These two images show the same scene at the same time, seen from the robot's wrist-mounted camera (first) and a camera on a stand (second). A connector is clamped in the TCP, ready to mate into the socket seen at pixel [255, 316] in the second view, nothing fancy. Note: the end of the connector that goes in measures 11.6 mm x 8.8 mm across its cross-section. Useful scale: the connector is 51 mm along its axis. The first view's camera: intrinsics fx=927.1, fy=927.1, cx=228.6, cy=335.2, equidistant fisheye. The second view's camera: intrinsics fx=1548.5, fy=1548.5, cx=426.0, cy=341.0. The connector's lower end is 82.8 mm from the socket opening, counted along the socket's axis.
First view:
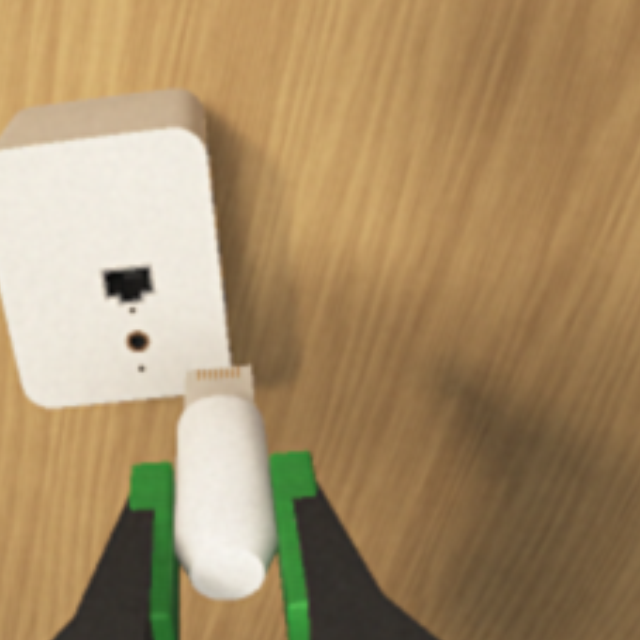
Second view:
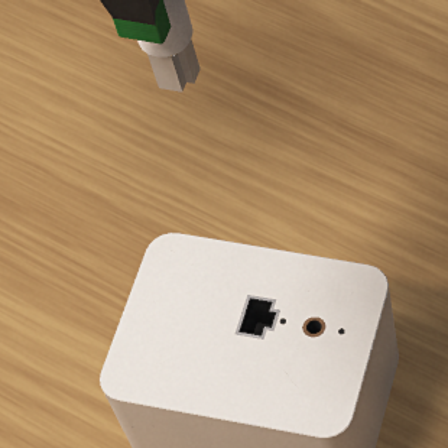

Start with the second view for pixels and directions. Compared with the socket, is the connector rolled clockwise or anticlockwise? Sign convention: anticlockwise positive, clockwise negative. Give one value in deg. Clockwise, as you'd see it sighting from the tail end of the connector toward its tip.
-1.7
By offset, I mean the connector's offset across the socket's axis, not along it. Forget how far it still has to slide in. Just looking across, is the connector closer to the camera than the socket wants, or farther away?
farther away
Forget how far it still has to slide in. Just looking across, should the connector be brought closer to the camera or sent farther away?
closer
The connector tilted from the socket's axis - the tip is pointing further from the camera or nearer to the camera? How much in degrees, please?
0.2 degrees further
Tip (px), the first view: (219, 383)
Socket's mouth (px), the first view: (127, 281)
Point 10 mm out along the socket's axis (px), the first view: (125, 297)
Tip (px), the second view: (178, 73)
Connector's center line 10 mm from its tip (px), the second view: (170, 49)
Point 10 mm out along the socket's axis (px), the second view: (250, 300)
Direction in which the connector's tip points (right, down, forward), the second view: [0.06, 0.48, 0.87]
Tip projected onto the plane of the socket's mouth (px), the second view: (229, 243)
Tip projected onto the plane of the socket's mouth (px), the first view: (210, 218)
